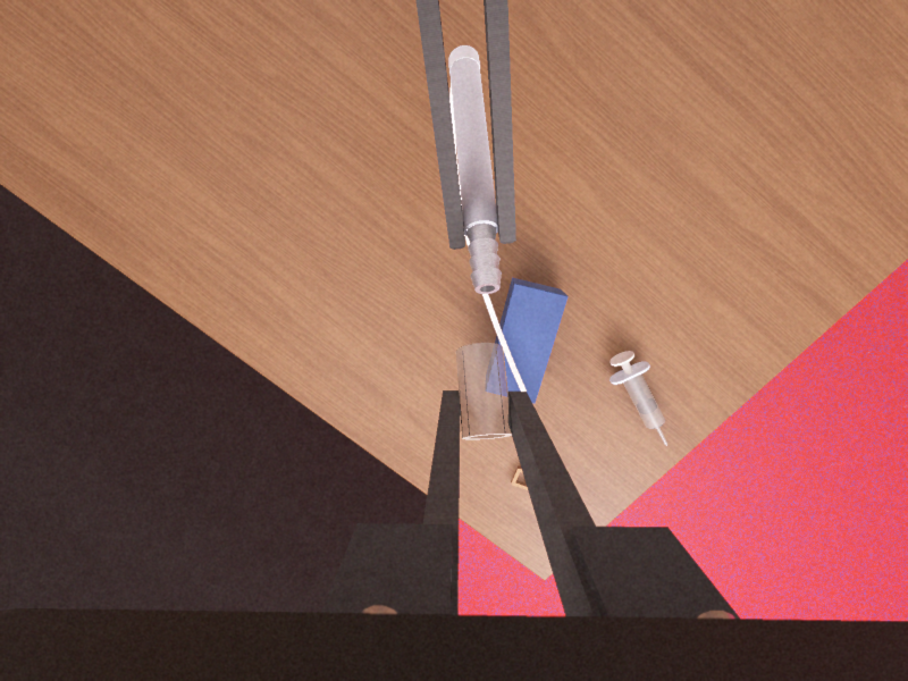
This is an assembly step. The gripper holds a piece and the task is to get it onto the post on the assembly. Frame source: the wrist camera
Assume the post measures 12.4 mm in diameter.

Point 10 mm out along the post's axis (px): (489, 312)
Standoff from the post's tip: 24.7 mm
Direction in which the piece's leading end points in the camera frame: [-0.07, -0.95, 0.31]
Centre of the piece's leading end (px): (479, 349)
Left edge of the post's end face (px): (475, 290)
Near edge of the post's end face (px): (487, 283)
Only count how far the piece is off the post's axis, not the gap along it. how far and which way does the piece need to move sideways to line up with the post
5.3 mm right
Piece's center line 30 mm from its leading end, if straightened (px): (486, 430)
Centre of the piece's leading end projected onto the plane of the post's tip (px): (473, 289)
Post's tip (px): (487, 288)
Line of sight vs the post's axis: 65°
